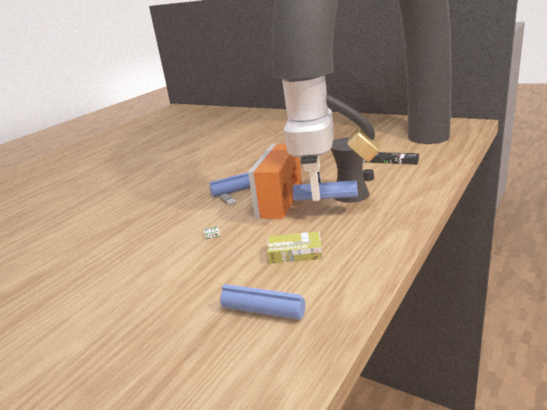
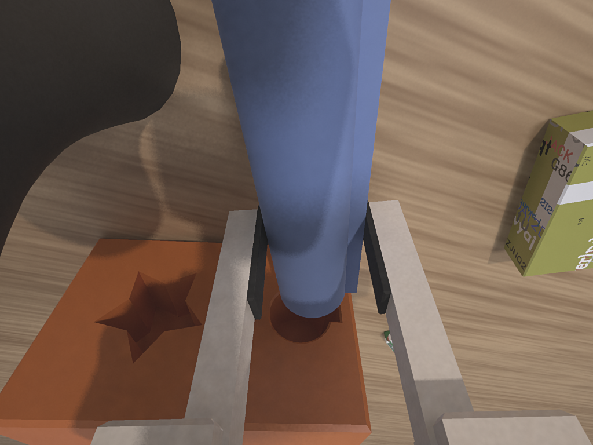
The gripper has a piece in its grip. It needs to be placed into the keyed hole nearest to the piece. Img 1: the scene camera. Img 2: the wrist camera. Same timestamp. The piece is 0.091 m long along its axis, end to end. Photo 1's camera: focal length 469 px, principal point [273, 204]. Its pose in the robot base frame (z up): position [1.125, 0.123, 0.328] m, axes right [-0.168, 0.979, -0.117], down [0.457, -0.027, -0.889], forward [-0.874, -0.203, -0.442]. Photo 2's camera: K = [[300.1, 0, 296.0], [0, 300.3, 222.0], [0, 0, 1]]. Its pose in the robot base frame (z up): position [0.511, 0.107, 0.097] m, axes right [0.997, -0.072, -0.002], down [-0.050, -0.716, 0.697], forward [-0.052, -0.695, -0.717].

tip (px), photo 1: [294, 192]
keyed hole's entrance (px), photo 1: [285, 190]
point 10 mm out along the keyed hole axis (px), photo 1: [291, 191]
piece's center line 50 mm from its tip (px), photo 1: [328, 190]
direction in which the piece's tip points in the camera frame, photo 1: [-0.98, 0.06, 0.21]
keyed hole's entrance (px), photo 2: [300, 312]
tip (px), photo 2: [312, 289]
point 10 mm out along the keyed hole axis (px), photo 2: [301, 298]
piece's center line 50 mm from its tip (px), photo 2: [303, 179]
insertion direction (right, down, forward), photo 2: [-0.05, 0.72, 0.70]
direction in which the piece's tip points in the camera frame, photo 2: [0.08, 0.69, 0.72]
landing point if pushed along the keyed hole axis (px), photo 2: [309, 309]
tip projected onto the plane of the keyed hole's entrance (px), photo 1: [284, 192]
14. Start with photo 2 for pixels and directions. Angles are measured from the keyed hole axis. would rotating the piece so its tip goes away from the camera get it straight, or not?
no
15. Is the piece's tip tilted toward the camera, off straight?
No.
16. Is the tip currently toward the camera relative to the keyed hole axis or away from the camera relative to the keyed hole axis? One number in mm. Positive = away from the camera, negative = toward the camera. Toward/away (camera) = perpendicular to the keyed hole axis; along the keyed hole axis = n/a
+1.7
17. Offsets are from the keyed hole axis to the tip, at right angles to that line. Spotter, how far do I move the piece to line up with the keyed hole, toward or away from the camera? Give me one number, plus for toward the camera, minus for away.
+1.7 mm
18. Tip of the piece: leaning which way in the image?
Right
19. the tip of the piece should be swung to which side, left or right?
left
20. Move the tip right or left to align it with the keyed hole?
left
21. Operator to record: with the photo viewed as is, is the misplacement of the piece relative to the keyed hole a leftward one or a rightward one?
Rightward
